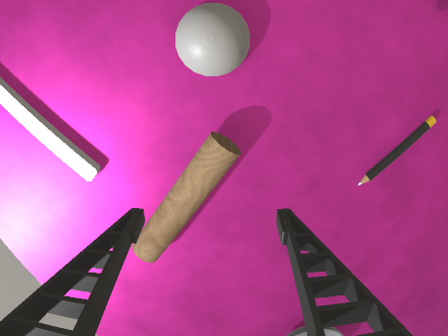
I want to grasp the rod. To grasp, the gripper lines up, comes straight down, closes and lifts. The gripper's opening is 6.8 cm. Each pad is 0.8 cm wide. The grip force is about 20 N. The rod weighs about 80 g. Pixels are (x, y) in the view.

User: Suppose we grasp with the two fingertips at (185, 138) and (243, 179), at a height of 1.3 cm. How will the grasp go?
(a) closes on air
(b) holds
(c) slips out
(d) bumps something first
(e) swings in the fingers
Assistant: b
